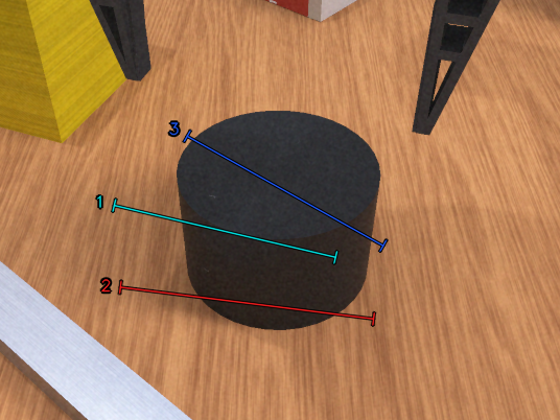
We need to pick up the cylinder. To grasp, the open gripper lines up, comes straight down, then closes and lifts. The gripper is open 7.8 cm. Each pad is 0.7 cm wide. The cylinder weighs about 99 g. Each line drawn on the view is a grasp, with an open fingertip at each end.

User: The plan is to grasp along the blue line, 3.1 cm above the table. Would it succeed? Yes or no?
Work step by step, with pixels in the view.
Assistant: Open fingertips: (187, 136) and (383, 245)
Way in: clear.
The fingers overlap it by 0.7 cm from their tips.
Width at the pads: 5.9 cm
Once gripped, the pads press on it head-on.
Weight: about 99 g
Center of mass: (277, 216), 0.0 cm horizontally from the middle of where it's gripped
The pads can hold that.
Answer: Yes
